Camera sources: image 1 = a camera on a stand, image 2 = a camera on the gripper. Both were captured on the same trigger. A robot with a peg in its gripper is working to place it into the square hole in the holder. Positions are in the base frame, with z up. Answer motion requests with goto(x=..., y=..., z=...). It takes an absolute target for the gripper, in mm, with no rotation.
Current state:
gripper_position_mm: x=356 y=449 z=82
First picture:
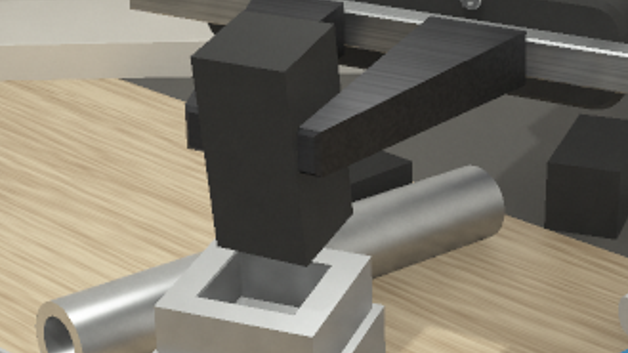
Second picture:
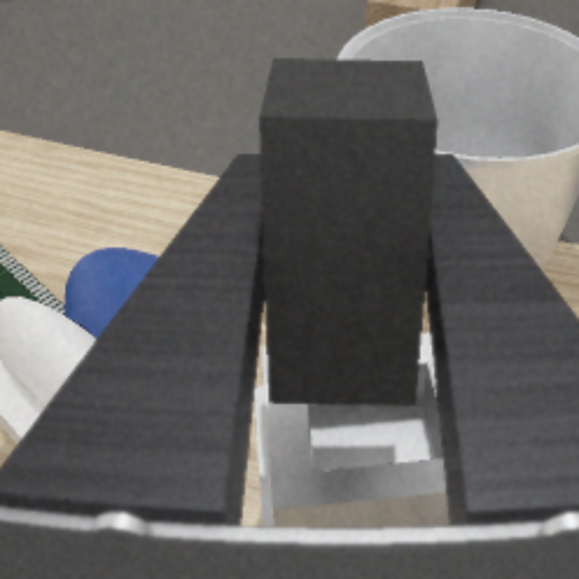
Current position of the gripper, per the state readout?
x=356 y=449 z=82
